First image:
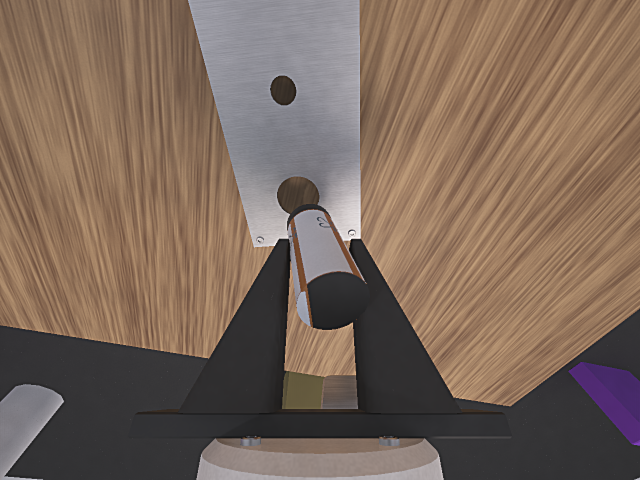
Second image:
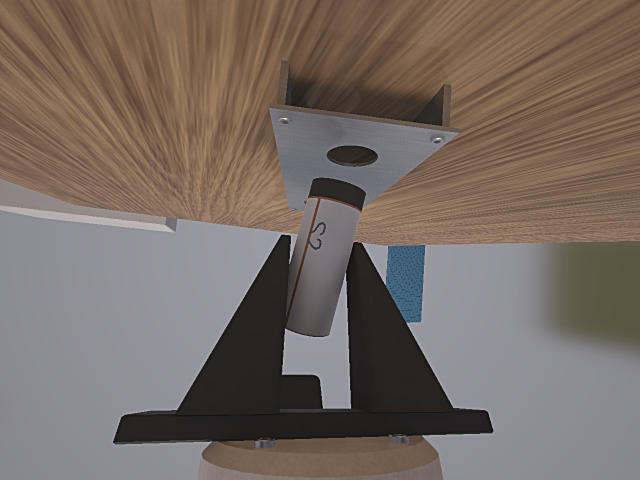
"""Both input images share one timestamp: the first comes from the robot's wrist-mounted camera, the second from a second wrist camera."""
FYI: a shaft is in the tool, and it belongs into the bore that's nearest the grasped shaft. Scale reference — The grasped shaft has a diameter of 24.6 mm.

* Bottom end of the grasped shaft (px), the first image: (309,225)
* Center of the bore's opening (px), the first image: (298,197)
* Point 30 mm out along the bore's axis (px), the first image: (293,220)
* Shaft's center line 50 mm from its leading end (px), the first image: (326,280)
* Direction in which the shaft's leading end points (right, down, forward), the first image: [-0.17, -0.46, 0.87]
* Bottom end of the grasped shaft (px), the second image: (339,188)
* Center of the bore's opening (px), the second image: (352,157)
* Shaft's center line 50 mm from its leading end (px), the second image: (309,297)
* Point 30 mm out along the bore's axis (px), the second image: (347,217)
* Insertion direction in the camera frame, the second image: [0.09, -0.99, 0.08]
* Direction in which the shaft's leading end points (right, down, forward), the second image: [0.26, -0.96, 0.04]
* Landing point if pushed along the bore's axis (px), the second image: (342,147)
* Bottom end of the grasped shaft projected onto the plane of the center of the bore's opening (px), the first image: (310,210)
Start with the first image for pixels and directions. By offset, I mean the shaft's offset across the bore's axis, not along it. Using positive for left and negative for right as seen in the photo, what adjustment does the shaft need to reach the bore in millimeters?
+8 mm
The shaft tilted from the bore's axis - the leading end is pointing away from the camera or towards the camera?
Away
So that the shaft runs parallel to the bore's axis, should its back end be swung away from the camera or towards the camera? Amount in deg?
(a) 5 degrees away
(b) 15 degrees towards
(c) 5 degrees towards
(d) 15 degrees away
a
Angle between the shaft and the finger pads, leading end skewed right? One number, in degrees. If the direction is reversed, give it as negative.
-10
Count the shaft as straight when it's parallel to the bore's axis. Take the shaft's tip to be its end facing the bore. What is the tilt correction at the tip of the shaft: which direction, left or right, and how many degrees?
Right, 9°
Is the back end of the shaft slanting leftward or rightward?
It slants rightward.
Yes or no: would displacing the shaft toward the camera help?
Yes
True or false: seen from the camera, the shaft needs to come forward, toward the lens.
True
